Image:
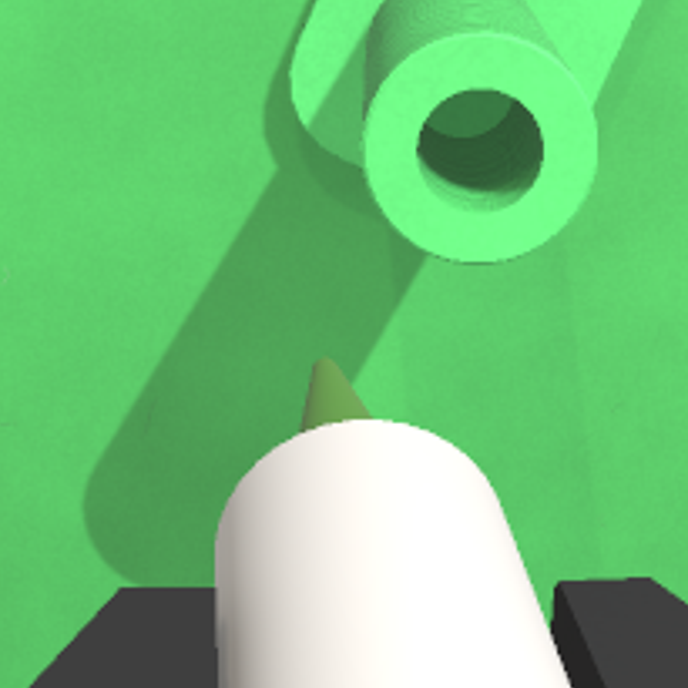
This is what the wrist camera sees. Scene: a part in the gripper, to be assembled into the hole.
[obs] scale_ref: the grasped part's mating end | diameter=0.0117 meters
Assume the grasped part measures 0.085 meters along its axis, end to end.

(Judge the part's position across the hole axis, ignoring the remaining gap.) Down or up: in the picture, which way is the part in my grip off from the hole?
down

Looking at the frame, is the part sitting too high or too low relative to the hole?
Too low

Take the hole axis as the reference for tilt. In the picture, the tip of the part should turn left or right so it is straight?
right

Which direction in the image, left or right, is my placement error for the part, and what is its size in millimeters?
Left, 14.6 mm

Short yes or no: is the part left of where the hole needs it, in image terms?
Yes

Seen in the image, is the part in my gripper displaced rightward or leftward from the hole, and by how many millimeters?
Leftward, 14.6 mm
